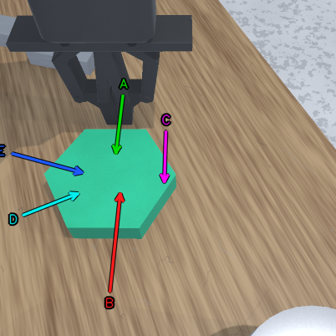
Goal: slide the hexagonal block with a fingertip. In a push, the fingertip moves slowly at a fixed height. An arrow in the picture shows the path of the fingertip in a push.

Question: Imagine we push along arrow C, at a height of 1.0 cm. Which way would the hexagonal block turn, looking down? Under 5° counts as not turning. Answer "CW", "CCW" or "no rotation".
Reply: CW
